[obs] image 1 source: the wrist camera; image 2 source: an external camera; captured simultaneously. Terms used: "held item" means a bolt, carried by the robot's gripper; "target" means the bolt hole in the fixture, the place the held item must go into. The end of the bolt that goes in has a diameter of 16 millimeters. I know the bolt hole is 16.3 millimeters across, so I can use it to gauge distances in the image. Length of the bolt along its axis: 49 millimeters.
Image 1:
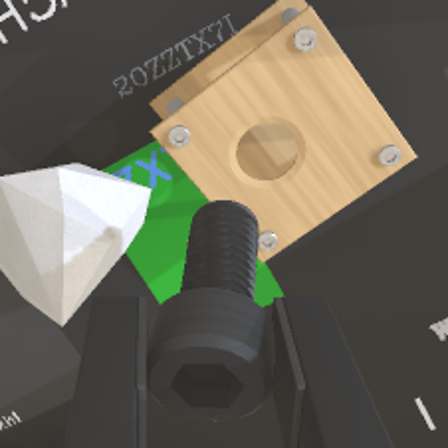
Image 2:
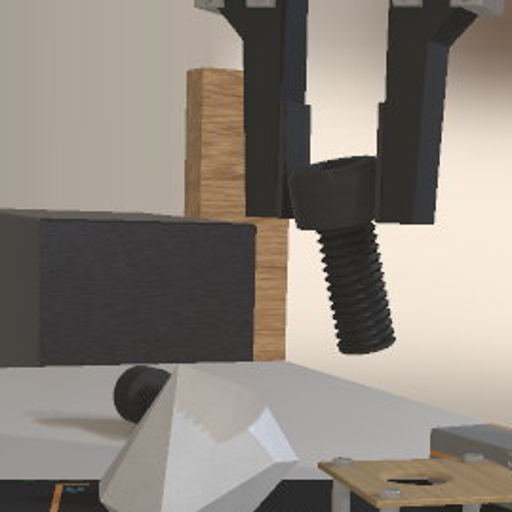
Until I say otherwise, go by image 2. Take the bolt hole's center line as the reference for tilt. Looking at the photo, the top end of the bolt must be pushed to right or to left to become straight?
right

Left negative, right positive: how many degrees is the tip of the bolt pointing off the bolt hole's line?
12°

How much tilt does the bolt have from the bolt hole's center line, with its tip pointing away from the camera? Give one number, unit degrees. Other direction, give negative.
10

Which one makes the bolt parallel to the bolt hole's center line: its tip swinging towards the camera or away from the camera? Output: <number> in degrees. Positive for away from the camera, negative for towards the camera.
-10

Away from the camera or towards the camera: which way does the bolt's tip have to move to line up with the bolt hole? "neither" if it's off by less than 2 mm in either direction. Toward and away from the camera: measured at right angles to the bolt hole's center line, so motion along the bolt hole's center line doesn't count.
neither

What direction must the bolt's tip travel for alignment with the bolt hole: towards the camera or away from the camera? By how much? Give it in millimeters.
towards, 0.3 mm
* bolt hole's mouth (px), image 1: (267, 153)
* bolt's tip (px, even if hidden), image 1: (225, 225)
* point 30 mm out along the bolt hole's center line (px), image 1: (283, 199)
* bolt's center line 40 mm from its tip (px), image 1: (210, 352)
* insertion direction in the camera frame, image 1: [0.00, -0.49, 0.87]
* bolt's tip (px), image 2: (367, 346)
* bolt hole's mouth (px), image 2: (416, 477)
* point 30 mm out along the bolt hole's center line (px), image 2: (421, 365)
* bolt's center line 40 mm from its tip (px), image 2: (340, 198)
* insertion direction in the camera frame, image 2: [-0.04, 0.99, 0.13]
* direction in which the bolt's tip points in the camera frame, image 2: [0.17, 0.94, 0.29]
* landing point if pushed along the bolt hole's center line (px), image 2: (362, 474)
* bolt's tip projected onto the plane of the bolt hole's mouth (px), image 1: (214, 169)

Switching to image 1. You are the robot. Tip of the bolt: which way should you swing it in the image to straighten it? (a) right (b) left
b

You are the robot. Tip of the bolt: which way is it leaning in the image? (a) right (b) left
a
